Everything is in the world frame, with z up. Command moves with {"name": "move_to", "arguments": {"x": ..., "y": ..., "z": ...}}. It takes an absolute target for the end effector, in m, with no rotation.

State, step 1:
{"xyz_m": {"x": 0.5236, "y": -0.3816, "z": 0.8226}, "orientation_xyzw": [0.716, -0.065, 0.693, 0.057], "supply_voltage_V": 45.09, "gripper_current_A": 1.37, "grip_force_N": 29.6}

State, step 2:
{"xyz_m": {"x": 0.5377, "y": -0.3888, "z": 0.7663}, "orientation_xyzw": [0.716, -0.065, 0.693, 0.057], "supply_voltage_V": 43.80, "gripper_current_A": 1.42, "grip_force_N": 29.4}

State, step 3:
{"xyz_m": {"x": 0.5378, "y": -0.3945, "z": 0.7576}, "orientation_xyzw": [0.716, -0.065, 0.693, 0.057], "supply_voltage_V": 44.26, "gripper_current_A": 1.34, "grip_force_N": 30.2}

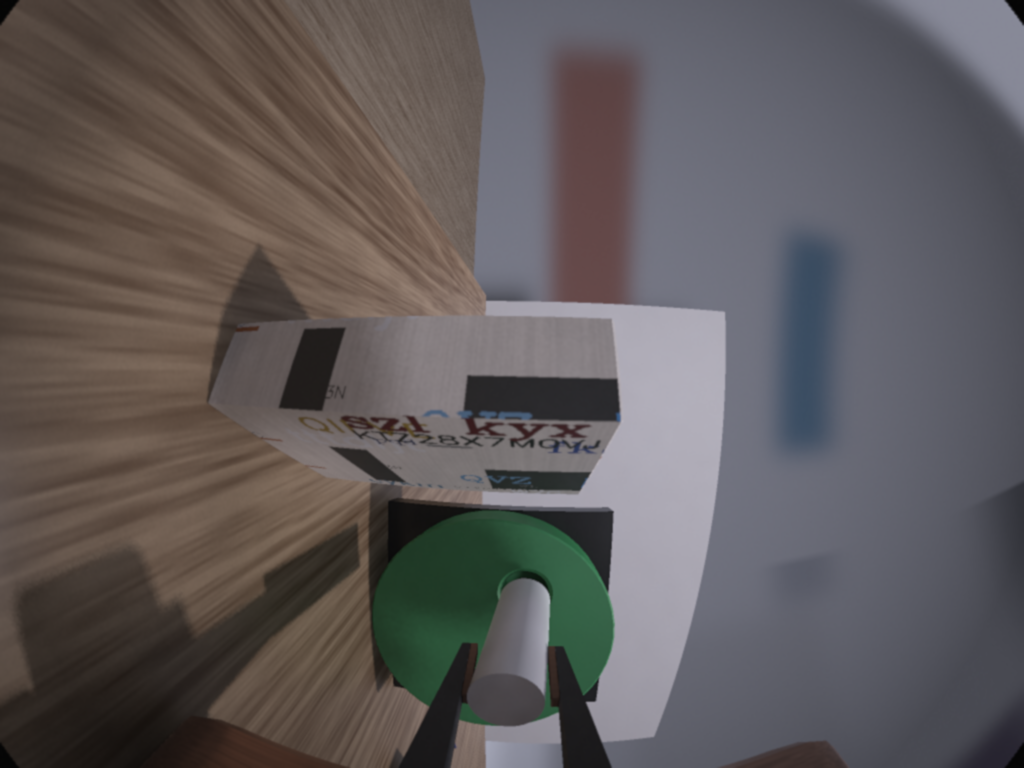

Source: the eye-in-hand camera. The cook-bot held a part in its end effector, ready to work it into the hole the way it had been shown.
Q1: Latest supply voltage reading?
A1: 44.26 V
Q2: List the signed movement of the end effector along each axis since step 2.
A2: {"x": 0.0001, "y": -0.0057, "z": -0.0087}
